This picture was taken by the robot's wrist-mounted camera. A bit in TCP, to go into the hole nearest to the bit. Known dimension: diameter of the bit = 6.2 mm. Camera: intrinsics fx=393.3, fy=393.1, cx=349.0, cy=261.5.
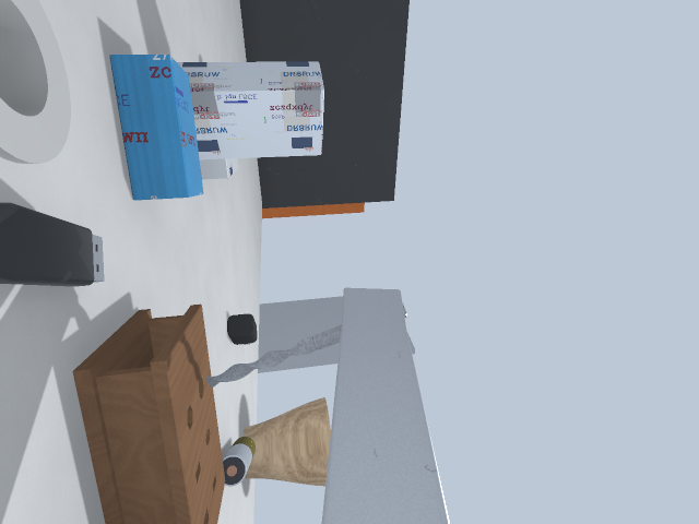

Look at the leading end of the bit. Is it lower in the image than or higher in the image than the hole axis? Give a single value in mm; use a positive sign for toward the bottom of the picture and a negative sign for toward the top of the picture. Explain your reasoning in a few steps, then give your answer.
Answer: Leading end at [209, 382], hole at [201, 387]
Gap along the axis ≈ 3.0 mm
Pushed straight in, it lands at [201, 383]
Its miss has a component of 4.7 px toward the top of the picture
Scale that way ≈ 2.62 px/mm
Offset = 4.7 / 2.62 = 1.8 mm
Answer: -1.8
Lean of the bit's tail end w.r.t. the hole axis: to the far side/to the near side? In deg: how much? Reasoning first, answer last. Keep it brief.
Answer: If it were straight, the bit would be seen about 79° from end-on
It's seen about 62° from end-on
Its tail end leans 79 - 62 = 17° to the near side, so its leading end points to the far side
Answer: 17° to the near side
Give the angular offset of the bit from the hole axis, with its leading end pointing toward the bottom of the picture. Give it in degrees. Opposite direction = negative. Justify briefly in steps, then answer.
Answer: Leading end at [209, 382]
50 mm back along its center line: [325, 339]
If it were straight, that would be at [333, 366]
The difference has a component of 27.0 px toward the top of the picture
At about 2.53 px/mm, that's 27.0 / 2.53 = 10.7 mm
Its tail end leans asin(10.7 / 50) = 12° that way, so its leading end points toward the bottom of the picture
Answer: 12
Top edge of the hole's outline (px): [200, 377]
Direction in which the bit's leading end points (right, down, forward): [-0.93, 0.36, 0.08]
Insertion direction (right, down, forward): [-0.98, 0.08, -0.16]
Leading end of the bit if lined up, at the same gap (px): [209, 386]
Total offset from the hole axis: 2.2 mm
